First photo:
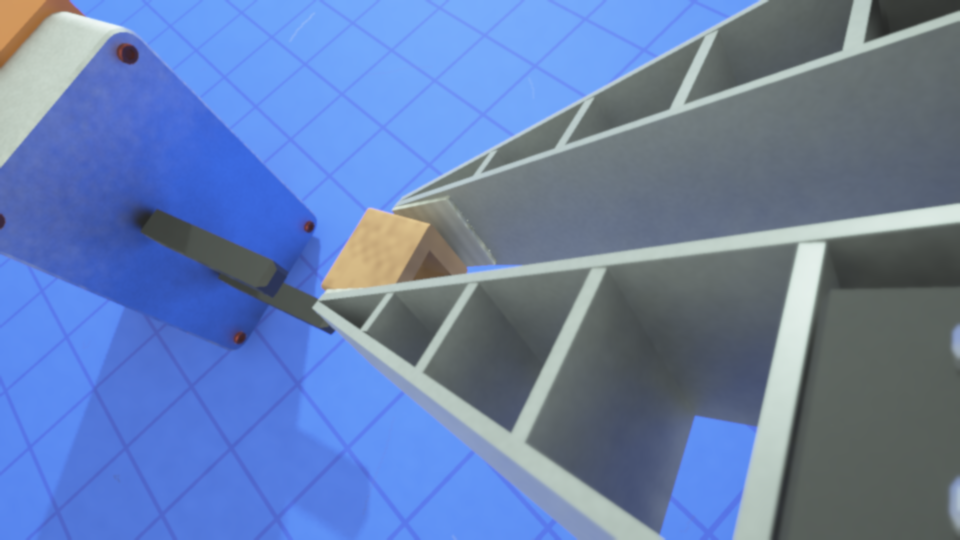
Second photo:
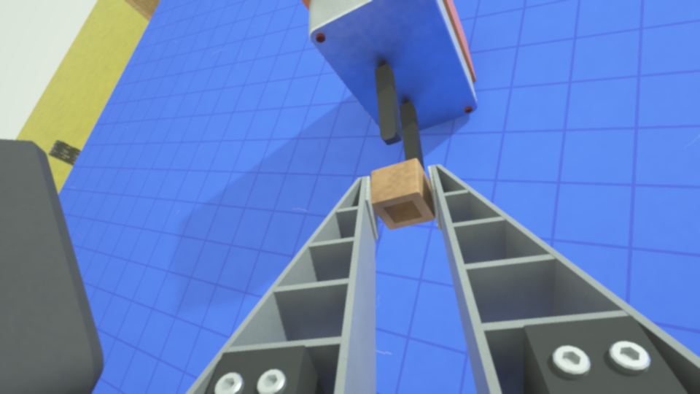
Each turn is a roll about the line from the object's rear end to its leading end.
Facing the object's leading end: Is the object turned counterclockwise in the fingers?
no
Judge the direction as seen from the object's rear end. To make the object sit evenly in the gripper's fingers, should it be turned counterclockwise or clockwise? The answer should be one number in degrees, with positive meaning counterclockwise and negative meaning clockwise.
-14.5
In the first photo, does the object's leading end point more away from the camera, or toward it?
away
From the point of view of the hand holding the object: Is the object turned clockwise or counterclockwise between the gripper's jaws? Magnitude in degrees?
counterclockwise, 14.5°
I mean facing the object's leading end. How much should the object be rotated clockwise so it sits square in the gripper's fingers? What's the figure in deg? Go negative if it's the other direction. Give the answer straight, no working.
-14.5
